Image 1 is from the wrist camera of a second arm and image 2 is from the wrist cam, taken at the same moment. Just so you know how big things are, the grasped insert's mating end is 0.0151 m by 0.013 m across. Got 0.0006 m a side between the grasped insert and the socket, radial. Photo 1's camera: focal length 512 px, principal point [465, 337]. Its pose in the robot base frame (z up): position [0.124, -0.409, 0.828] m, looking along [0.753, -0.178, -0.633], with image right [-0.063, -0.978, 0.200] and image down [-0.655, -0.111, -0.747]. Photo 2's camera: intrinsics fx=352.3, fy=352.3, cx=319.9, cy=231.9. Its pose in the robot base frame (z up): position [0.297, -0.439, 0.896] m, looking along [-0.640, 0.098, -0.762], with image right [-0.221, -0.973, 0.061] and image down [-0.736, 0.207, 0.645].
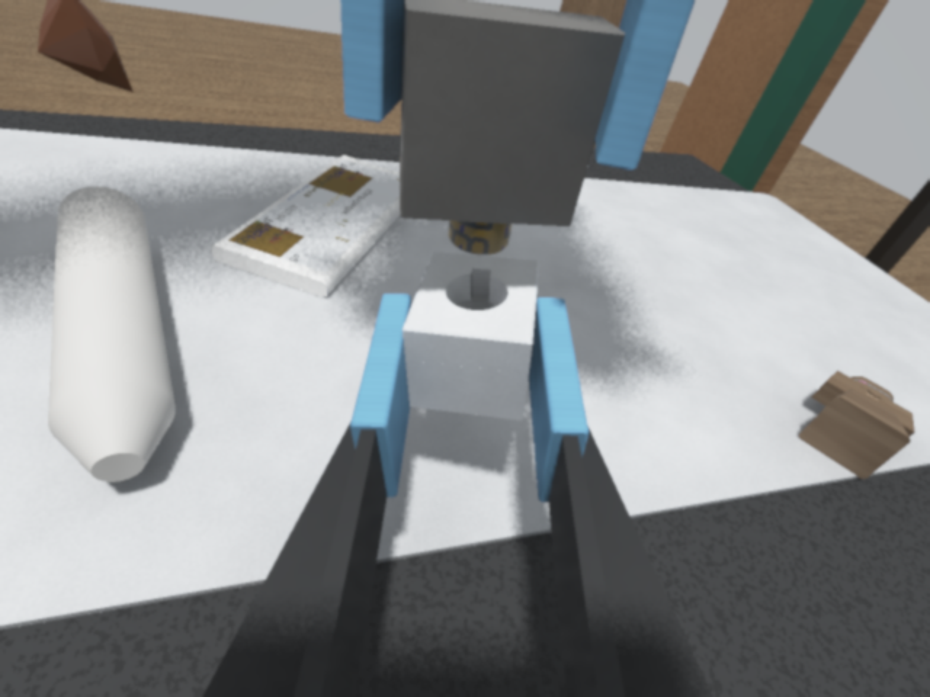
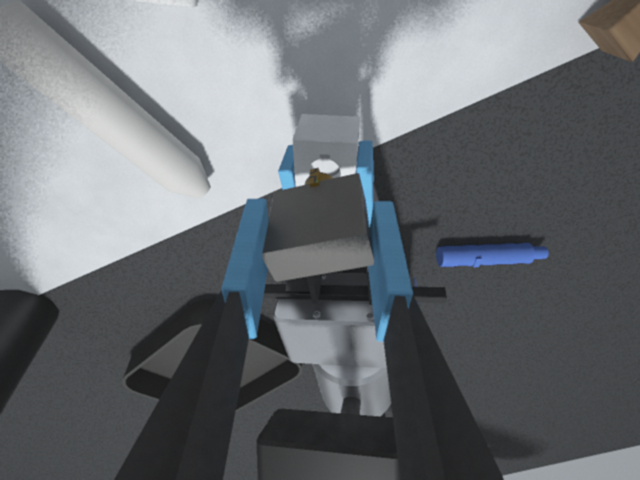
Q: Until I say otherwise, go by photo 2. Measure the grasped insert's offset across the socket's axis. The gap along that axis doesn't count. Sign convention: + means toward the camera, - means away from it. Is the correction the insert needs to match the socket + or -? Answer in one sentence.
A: The correction is -.
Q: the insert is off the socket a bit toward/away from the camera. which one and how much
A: toward, 2.1 mm
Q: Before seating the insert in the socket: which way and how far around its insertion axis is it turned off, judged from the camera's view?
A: counterclockwise 15.3°
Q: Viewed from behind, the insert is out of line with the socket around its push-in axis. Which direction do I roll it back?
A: Clockwise
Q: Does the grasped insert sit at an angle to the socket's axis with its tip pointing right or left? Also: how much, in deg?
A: 6.1° left
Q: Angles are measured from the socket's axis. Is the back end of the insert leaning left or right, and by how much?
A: Right, 6.1°
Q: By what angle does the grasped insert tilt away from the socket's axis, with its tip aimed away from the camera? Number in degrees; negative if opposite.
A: 1.4
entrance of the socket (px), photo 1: [476, 291]
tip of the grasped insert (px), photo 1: [478, 239]
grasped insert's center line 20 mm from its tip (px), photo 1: [492, 146]
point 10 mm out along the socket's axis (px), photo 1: [477, 253]
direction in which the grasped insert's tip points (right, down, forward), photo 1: [-0.12, 0.74, 0.66]
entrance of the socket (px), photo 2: [324, 173]
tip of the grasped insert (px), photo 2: [320, 185]
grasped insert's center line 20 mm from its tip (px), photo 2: [319, 216]
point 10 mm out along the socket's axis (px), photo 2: [321, 186]
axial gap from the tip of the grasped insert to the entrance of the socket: 12.1 mm
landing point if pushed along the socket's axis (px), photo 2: [324, 168]
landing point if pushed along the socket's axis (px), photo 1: [476, 285]
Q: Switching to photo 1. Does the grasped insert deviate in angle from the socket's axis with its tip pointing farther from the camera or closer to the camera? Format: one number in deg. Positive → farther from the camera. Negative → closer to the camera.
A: 0.4
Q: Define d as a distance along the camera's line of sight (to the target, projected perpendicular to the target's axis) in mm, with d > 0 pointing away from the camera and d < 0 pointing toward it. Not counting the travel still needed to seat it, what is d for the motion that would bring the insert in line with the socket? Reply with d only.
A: -2.2
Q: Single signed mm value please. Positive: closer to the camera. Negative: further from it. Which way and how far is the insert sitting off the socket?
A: -2.2
